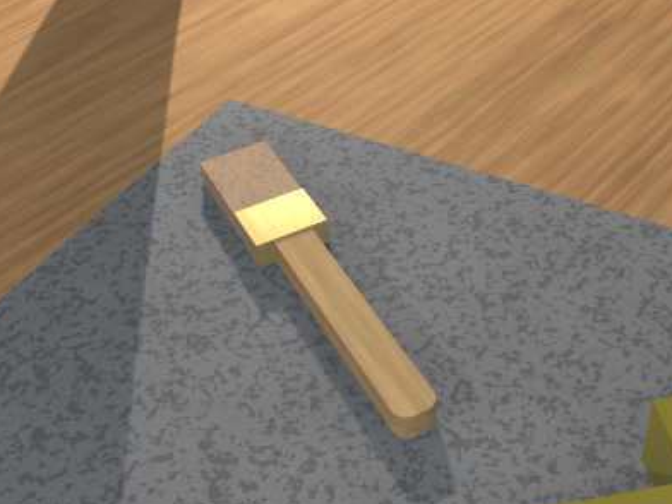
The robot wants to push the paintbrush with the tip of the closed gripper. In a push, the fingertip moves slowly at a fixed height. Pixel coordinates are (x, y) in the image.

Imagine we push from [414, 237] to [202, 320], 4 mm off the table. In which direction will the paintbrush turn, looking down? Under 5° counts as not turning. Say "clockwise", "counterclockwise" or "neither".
clockwise
